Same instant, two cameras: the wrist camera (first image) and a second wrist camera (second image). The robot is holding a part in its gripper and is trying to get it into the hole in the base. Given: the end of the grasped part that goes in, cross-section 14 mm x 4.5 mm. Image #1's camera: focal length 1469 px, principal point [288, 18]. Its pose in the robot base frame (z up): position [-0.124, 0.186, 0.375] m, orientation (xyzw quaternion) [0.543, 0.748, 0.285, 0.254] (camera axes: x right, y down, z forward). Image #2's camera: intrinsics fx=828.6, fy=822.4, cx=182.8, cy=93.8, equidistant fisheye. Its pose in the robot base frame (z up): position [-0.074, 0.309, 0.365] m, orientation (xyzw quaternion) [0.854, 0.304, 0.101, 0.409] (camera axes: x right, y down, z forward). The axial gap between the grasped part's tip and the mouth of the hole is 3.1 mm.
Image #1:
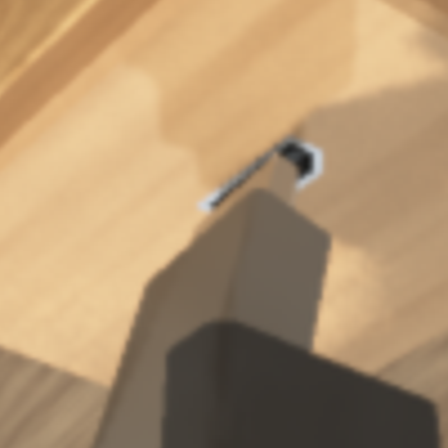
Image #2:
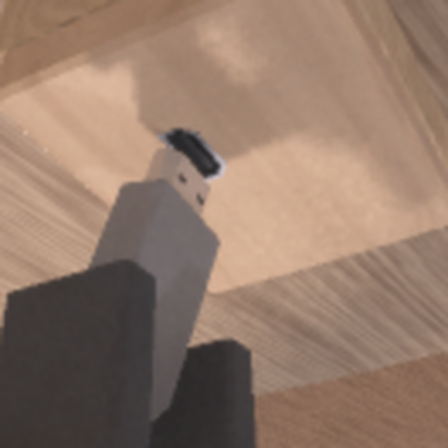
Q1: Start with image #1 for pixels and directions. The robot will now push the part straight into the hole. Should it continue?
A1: No. Swing the part's tail end 8 deg right and 13 deg farther from the camera, pivoting on its tip. Move the part 1.4 mm right and 1.1 mm farther from the camera. Then slide it straight in.
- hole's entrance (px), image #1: [266, 183]
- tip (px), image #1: [252, 200]
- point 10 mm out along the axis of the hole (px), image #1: [264, 264]
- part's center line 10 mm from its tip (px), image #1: [235, 268]
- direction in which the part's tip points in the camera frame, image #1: [0.15, -0.55, 0.82]
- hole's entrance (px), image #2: [196, 154]
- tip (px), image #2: [187, 171]
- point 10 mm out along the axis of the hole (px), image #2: [196, 200]
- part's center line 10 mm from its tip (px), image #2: [171, 217]
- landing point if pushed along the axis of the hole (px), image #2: [187, 157]
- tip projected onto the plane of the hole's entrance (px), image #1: [253, 176]

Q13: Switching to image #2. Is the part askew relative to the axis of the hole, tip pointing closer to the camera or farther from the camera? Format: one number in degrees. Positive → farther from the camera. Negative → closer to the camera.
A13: -3

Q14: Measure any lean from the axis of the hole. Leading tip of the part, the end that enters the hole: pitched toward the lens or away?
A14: Toward the lens
